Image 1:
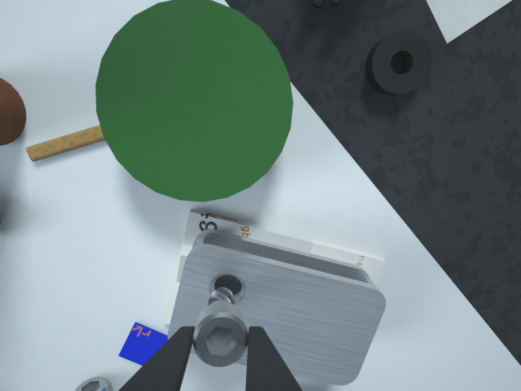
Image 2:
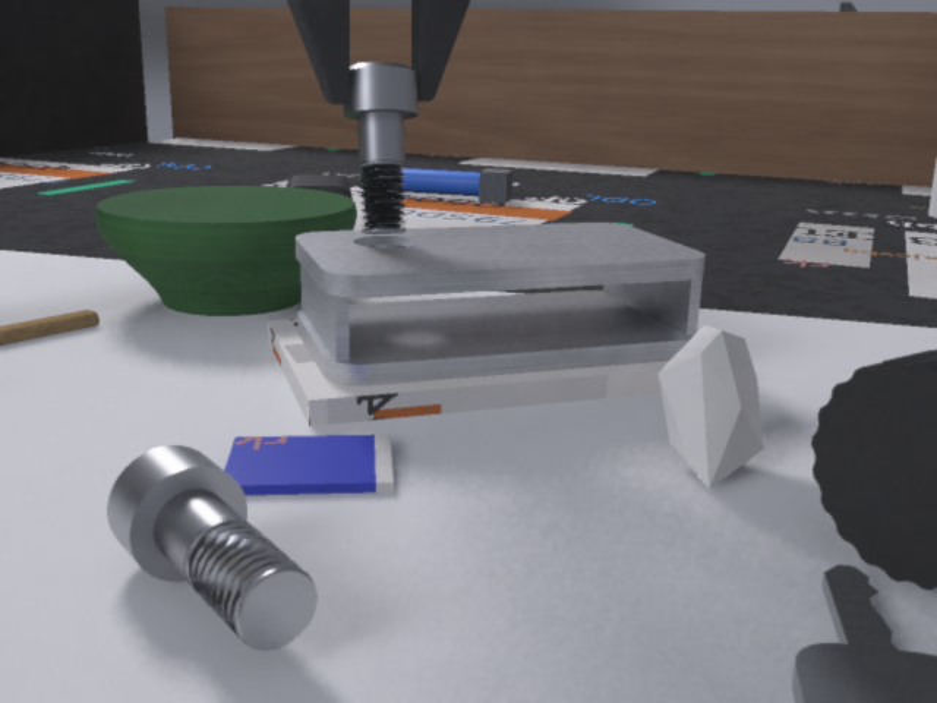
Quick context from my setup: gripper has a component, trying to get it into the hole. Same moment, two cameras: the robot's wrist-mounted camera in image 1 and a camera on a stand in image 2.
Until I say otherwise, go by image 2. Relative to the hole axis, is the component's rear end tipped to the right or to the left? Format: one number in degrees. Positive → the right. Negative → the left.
-1
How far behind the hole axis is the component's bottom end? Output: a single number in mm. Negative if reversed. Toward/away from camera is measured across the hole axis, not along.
-4.1
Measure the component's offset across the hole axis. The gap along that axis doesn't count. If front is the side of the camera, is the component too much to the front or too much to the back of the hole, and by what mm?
Too much to the front, 4.1 mm.
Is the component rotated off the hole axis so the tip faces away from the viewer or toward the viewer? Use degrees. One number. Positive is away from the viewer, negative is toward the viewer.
-13
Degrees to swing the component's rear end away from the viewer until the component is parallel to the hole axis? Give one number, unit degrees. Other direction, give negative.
-13
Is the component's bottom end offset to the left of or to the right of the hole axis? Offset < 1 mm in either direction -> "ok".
ok
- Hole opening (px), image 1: [227, 289]
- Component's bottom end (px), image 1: [221, 299]
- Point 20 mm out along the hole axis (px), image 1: [223, 315]
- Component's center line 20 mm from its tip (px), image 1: [221, 316]
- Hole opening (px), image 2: [386, 241]
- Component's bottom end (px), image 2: [384, 233]
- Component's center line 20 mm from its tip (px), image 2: [382, 153]
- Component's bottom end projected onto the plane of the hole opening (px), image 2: [384, 244]
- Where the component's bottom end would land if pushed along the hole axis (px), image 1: [222, 296]
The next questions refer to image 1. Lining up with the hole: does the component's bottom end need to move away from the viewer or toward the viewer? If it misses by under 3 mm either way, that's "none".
Toward
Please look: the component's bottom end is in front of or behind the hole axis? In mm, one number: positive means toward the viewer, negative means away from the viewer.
-3.7
